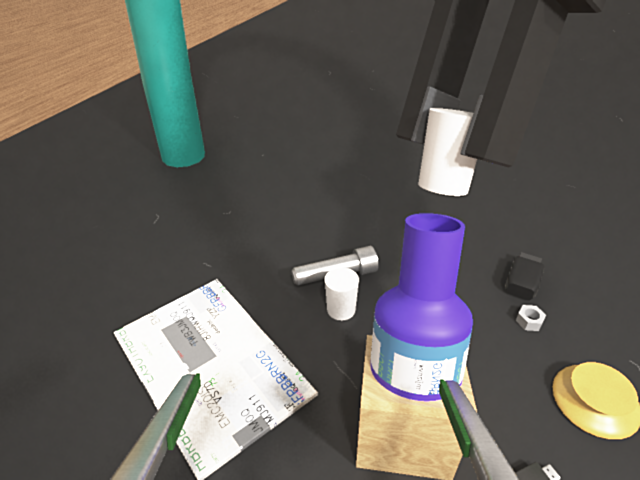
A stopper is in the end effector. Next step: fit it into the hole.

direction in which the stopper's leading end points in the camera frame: [-0.11, 0.93, 0.36]

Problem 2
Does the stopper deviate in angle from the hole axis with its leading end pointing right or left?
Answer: left
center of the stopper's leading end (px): [442, 187]
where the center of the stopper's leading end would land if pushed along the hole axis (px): [438, 223]
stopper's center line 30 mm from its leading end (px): [458, 116]

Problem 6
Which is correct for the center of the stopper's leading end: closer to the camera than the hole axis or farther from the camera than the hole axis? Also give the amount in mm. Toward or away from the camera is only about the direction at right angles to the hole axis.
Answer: closer, 0.6 mm

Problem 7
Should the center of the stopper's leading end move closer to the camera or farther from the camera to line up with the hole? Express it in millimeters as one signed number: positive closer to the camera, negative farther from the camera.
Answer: -0.6
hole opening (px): [434, 222]
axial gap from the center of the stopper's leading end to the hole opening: 16.3 mm

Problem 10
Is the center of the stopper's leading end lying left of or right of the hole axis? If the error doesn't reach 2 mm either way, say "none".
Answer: none

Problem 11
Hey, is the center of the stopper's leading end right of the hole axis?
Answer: yes
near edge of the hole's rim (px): [433, 231]
